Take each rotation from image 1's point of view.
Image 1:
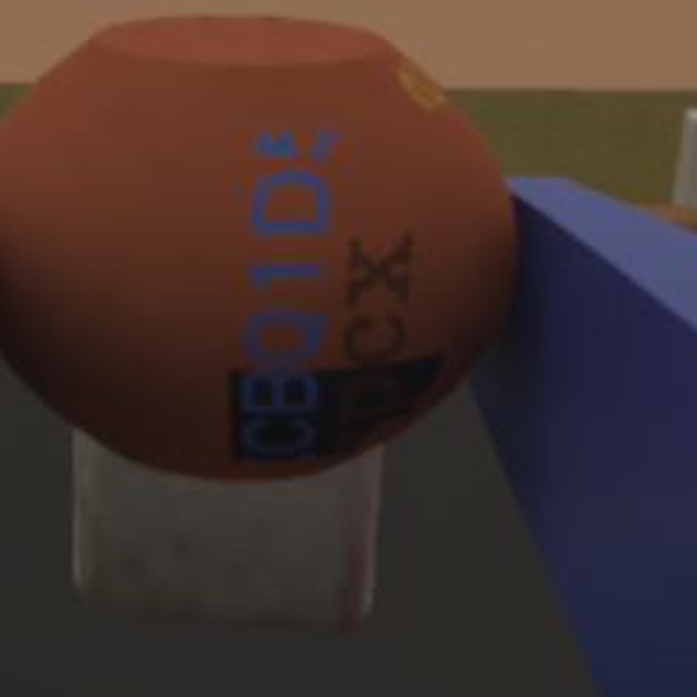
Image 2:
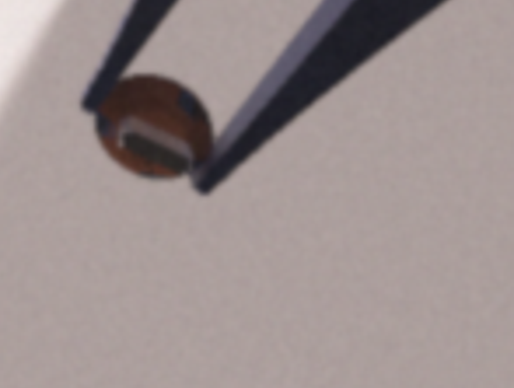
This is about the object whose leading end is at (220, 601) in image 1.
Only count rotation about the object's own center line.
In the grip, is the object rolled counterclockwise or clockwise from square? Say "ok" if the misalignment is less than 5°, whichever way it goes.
Clockwise
